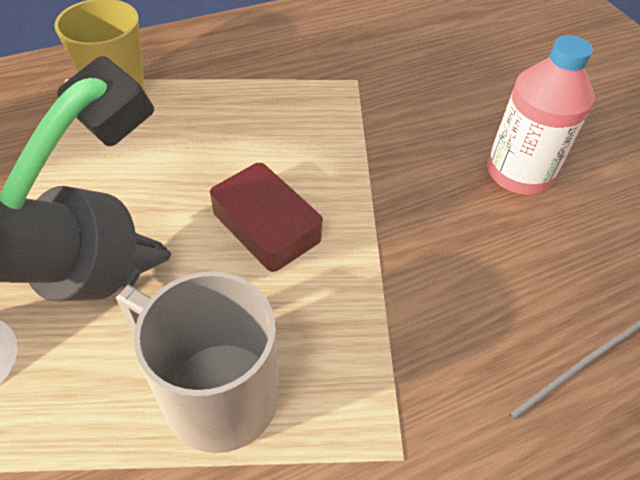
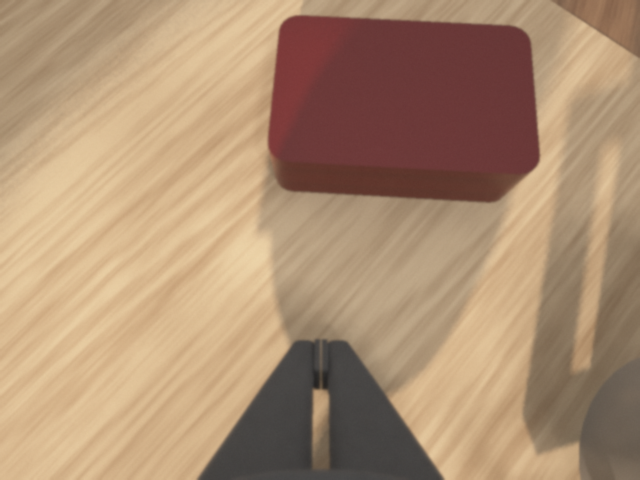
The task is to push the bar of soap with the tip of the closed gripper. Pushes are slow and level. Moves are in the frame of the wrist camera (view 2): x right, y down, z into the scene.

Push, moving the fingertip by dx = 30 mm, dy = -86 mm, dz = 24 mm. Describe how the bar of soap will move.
It slides along with almost no turn.

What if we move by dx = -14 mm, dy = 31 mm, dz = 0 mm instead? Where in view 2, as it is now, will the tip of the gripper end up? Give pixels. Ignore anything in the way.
[279, 440]

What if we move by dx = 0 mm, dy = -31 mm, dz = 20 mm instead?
[320, 253]

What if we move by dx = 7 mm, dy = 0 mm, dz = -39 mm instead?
[348, 387]
